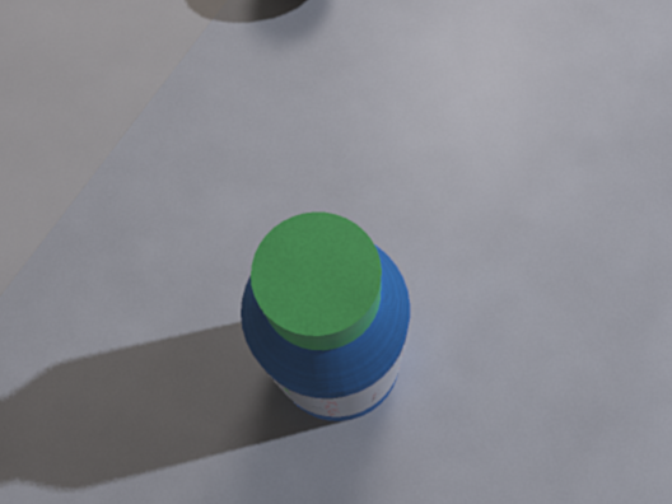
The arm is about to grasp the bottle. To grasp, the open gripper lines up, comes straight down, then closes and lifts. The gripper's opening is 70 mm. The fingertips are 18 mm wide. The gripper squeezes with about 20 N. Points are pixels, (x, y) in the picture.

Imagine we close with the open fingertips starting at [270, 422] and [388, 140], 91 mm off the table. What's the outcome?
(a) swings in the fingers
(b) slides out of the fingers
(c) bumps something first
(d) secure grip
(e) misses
d
